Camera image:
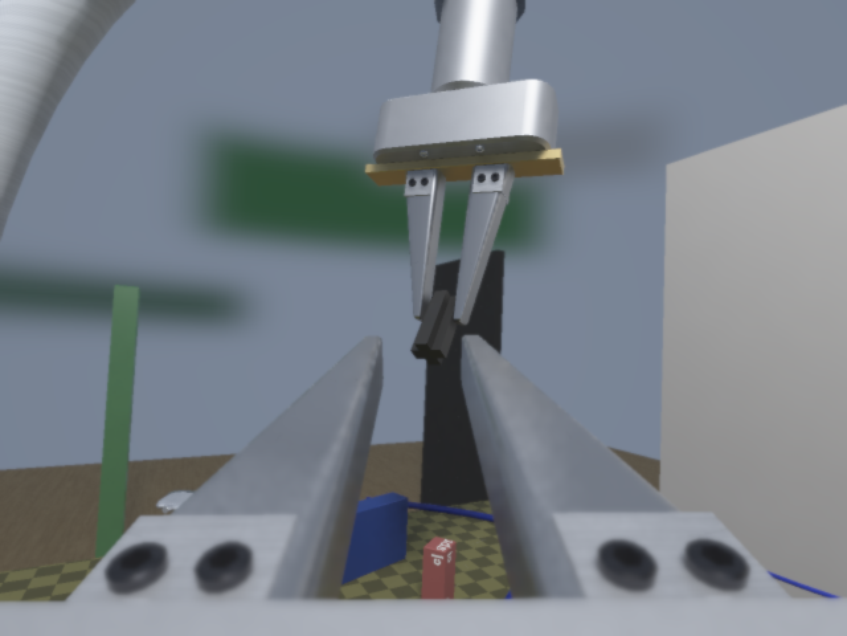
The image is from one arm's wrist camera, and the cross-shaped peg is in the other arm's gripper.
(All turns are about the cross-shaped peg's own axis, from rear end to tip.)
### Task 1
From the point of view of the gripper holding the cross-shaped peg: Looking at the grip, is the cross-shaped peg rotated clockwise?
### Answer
yes
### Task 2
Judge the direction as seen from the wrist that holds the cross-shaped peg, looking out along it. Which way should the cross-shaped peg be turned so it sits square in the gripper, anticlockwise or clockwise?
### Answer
anticlockwise
